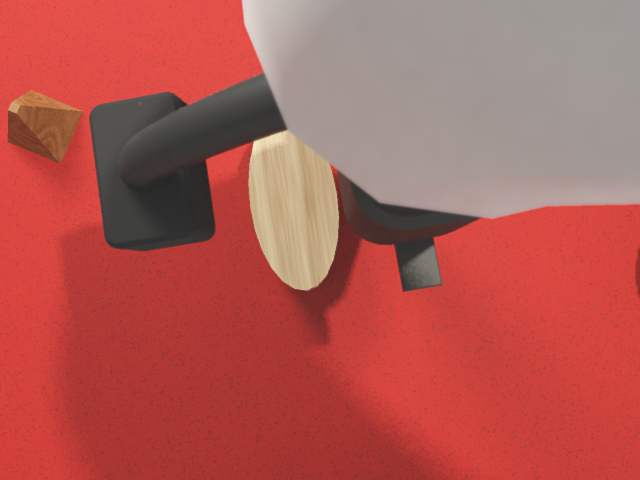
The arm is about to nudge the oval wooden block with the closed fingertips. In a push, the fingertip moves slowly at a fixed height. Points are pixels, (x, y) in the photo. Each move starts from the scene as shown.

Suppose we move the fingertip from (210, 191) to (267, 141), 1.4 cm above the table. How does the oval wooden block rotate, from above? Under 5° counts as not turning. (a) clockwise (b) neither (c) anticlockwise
a

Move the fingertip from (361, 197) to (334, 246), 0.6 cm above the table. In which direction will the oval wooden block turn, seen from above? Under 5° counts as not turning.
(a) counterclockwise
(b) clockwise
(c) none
b

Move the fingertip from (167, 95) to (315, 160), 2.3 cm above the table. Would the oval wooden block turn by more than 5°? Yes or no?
Yes

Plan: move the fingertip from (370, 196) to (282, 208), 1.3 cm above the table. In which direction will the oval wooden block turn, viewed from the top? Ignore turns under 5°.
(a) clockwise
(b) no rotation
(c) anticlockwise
b

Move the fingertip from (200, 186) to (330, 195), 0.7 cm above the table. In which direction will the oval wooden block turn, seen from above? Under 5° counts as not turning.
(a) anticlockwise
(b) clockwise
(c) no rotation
b

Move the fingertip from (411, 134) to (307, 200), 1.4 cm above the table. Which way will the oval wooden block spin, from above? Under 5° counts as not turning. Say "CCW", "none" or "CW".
none

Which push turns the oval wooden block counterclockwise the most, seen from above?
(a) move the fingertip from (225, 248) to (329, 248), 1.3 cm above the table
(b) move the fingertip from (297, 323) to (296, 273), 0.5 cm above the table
(a)

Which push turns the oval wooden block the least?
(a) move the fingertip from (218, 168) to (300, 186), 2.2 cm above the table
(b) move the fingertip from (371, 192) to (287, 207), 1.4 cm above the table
(b)

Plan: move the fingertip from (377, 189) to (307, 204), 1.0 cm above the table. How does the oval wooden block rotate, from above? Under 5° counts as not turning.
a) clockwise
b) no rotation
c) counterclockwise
b

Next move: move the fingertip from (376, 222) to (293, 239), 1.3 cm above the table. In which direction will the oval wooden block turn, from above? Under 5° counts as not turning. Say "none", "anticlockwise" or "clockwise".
clockwise

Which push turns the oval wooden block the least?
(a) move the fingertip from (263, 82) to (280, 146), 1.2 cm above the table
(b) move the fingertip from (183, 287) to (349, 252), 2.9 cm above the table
(a)
